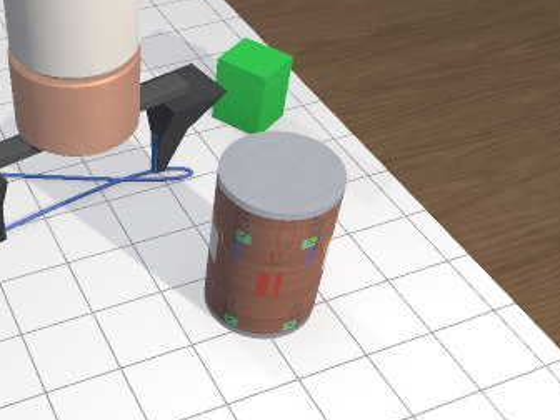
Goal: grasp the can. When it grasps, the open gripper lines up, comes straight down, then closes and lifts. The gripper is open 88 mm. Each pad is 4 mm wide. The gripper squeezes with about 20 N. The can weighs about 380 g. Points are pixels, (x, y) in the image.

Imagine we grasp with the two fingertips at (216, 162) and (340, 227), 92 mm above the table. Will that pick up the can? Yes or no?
Yes
